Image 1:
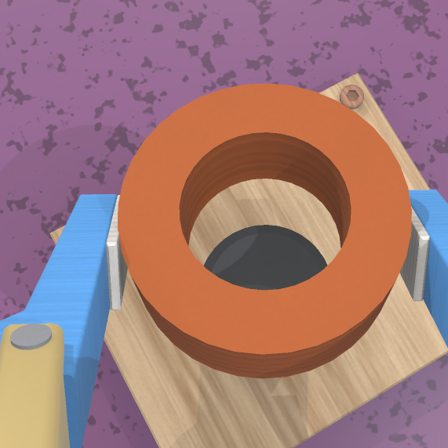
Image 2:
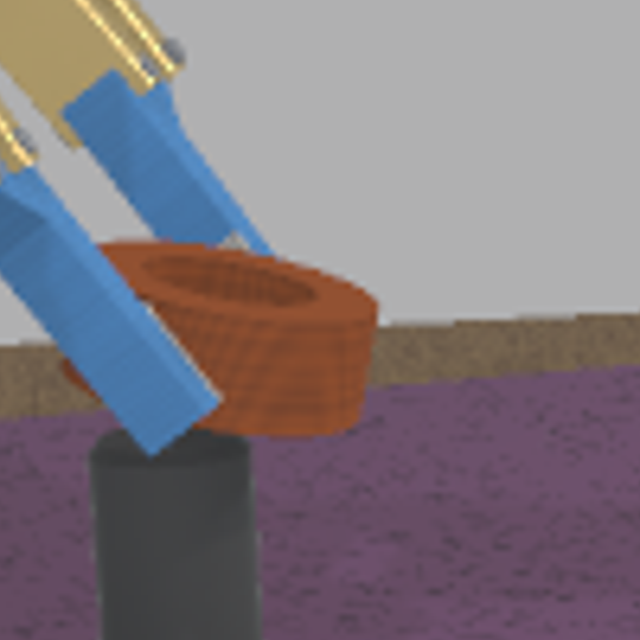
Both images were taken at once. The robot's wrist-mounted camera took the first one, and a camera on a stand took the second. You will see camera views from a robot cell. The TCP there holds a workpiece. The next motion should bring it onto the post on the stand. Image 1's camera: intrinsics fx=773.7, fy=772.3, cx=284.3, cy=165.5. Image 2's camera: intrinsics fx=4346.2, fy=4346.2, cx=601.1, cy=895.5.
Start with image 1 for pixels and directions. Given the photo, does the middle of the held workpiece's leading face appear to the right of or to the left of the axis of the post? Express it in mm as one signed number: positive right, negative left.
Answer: -1

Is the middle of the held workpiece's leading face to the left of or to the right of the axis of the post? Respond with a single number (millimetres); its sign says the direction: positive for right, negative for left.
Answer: -1

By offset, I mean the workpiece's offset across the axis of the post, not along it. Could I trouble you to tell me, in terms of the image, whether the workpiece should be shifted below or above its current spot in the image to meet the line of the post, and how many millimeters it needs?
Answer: Below, 7 mm

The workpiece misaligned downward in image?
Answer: No

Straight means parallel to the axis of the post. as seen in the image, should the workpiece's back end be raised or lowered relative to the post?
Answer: it should be lowered.

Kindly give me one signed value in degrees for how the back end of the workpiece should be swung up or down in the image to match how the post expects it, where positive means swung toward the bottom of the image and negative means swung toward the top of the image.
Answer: +12°

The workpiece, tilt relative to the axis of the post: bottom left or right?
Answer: right

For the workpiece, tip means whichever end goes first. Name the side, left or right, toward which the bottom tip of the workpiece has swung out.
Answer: right
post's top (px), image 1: x=266, y=291
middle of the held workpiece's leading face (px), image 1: x=264, y=247
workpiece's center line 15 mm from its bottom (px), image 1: x=265, y=214
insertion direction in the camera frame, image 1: [-0.08, 0.25, 0.97]
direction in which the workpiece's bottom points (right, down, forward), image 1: [-0.03, 0.45, 0.89]
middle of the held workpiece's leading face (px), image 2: x=211, y=392
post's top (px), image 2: x=168, y=436
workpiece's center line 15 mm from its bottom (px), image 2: x=226, y=299
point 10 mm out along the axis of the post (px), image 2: x=164, y=373
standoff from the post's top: 7 mm
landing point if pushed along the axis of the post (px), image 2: x=214, y=436
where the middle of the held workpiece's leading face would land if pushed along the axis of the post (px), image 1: x=263, y=252
